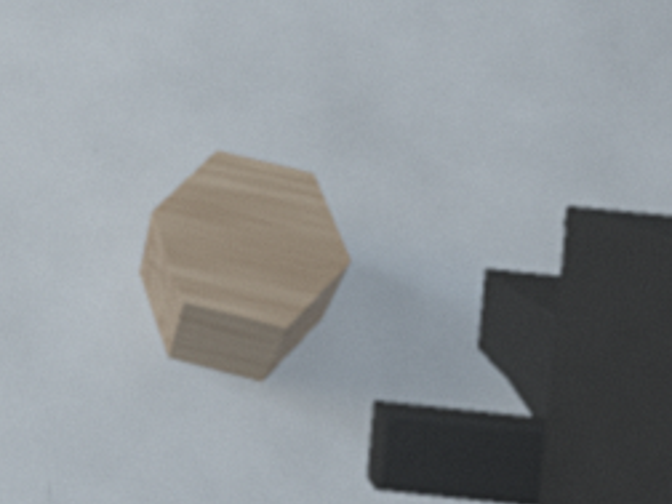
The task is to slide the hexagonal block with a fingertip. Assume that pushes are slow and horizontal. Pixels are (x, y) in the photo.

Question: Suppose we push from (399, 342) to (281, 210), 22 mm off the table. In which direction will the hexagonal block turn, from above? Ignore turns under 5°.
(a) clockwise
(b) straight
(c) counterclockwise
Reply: c
